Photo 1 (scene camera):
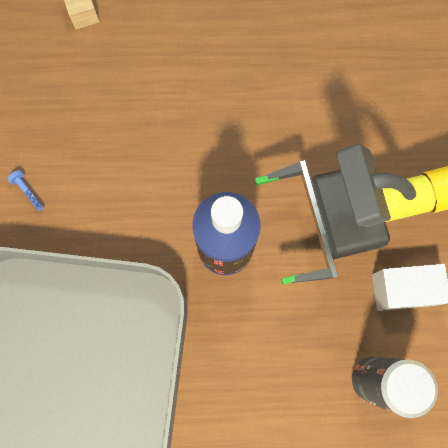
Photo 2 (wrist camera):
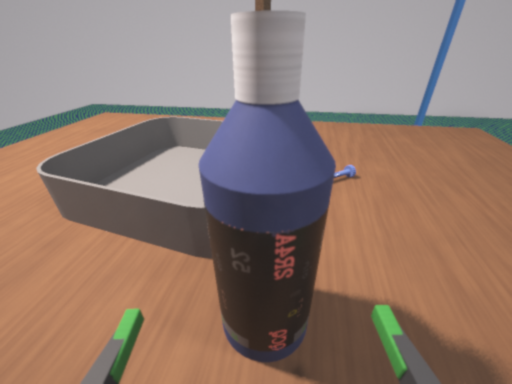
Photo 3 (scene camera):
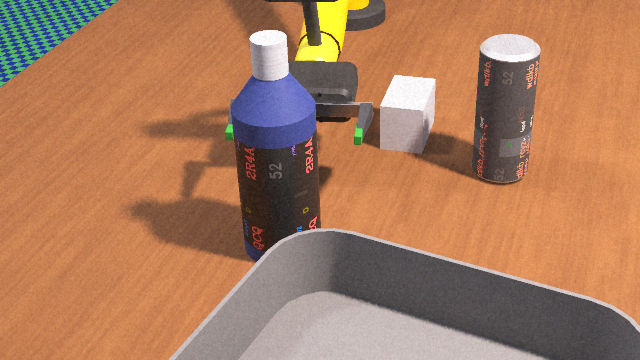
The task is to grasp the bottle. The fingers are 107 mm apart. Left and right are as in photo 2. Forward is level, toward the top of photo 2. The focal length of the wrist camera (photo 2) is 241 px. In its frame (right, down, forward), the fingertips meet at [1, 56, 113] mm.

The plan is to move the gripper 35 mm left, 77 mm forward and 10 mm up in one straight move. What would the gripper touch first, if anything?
The bottle
